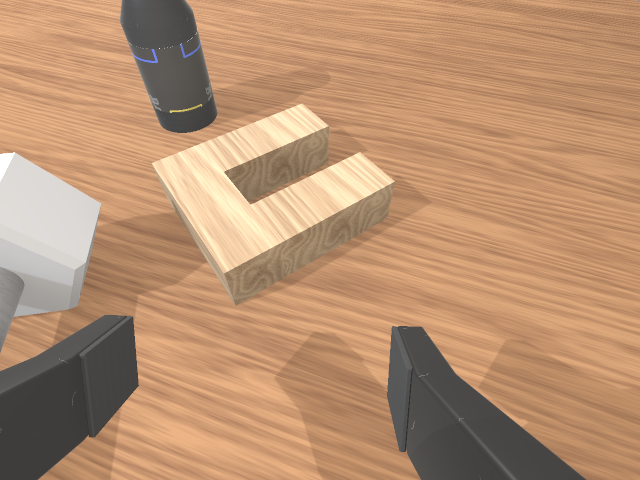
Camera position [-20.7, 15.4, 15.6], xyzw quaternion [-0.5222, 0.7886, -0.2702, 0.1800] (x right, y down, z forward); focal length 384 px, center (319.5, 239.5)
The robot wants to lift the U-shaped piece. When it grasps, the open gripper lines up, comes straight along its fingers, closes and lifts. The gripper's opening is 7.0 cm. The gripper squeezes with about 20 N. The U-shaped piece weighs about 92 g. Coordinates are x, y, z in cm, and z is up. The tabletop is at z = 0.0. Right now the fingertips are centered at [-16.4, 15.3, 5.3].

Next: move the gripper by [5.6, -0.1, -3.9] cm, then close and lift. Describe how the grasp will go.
It slips out as the fingers close.

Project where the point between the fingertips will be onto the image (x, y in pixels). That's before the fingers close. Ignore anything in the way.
[236, 275]
